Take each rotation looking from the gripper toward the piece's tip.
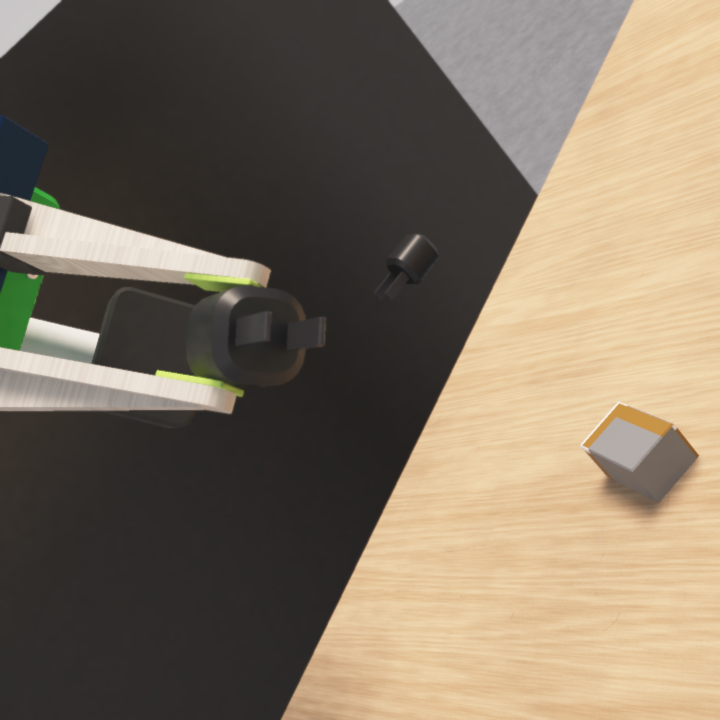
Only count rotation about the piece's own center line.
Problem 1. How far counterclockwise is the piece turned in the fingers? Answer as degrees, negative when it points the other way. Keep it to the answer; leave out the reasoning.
-13

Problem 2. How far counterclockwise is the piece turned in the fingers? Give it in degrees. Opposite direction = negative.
-13
